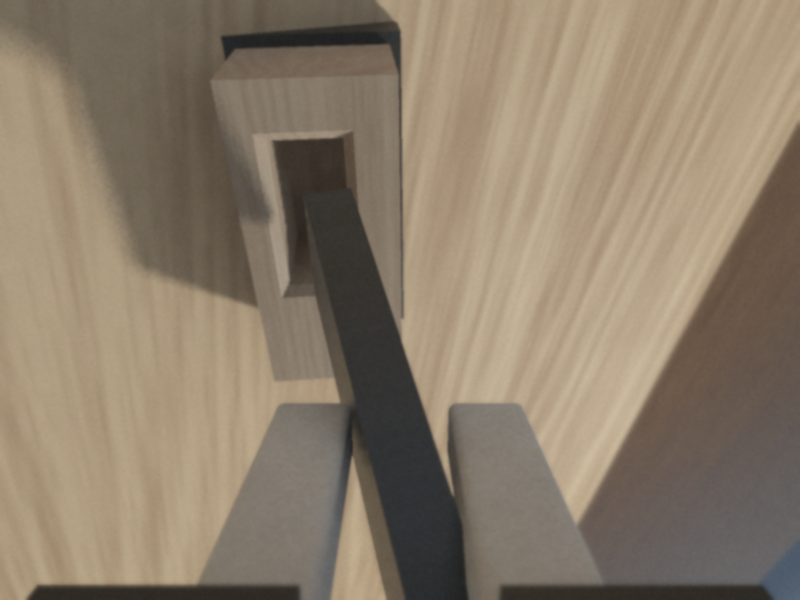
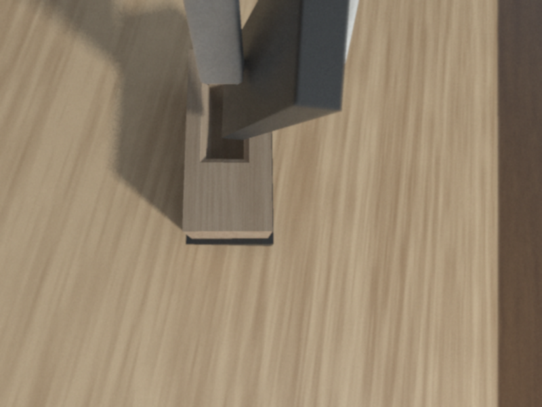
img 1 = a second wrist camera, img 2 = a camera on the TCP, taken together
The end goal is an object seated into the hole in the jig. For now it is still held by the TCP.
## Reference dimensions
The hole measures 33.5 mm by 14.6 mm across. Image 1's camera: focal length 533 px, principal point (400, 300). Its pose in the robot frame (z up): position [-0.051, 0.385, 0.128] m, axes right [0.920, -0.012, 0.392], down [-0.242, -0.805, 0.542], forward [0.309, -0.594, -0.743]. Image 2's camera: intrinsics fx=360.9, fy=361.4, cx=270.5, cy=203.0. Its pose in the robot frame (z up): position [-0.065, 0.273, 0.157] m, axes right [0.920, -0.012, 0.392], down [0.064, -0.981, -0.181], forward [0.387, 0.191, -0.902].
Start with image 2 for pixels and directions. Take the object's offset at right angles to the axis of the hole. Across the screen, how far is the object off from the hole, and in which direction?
4 mm to the right

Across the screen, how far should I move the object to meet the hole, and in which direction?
4 mm to the left

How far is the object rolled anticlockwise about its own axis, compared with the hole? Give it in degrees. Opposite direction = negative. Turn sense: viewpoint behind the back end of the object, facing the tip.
-1

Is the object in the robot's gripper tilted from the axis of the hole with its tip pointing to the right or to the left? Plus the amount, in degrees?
10 degrees left

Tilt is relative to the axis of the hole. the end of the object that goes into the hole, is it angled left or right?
left

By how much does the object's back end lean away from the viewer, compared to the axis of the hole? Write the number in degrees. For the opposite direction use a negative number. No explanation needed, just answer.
-18

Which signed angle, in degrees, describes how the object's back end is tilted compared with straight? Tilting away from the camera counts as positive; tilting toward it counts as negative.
-18°

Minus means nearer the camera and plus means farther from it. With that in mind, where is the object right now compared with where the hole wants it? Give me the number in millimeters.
+1 mm

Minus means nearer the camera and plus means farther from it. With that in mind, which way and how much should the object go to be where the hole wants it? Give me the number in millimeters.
-1 mm
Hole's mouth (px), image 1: (314, 222)
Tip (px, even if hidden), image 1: (330, 244)
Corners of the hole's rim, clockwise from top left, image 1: (265, 144), (343, 141), (354, 286), (289, 290)
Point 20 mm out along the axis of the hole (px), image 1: (308, 275)
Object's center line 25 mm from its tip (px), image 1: (360, 354)
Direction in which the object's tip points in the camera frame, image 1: [-0.27, -0.78, 0.57]
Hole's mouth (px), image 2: (225, 116)
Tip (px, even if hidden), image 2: (234, 100)
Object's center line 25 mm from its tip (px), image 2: (249, 87)
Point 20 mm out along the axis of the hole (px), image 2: (222, 90)
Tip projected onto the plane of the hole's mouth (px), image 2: (234, 114)
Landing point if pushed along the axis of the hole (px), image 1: (331, 217)
